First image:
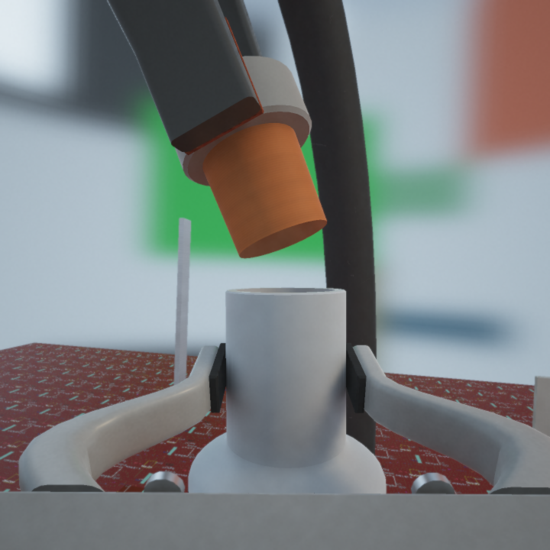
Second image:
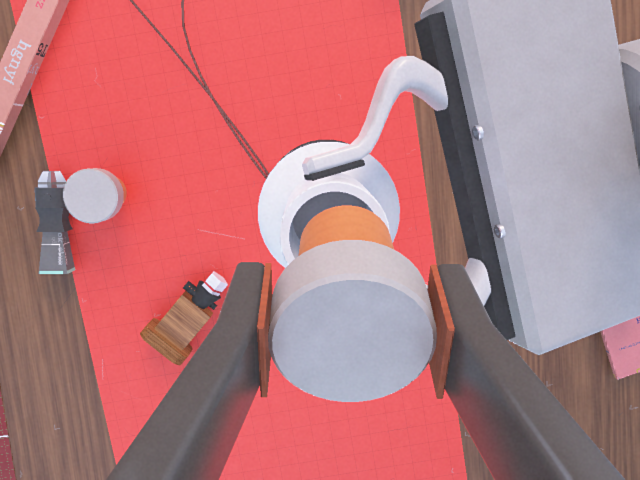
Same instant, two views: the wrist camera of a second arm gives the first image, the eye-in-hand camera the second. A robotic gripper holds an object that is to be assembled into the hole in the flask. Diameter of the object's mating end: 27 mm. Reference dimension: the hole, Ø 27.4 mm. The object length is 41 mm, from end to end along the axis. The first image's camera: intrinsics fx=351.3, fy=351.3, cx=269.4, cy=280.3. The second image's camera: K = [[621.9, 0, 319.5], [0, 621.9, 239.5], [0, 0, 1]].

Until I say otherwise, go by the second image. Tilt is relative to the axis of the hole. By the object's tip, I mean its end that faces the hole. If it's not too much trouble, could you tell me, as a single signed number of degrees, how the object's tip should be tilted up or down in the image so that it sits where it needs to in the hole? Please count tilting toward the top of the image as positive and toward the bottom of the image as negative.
-22°

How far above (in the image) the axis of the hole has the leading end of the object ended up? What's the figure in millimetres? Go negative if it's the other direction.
0

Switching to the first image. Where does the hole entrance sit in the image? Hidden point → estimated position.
(285, 289)

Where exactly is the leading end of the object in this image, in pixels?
(283, 240)

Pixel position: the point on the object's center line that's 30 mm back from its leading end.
(244, 142)

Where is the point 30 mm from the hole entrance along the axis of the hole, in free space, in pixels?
(284, 182)

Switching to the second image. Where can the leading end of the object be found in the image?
(345, 245)

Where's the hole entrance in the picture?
(334, 237)

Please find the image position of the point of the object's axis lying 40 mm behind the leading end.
(352, 341)

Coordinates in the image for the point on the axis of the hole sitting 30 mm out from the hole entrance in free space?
(339, 257)

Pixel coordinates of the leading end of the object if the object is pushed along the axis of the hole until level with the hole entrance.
(342, 236)

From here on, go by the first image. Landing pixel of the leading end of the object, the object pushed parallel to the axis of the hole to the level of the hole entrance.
(283, 290)

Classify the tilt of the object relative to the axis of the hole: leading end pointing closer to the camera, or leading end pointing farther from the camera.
closer

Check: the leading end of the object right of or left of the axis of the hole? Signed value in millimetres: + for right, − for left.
-1

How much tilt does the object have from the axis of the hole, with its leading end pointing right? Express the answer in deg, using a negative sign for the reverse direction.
21
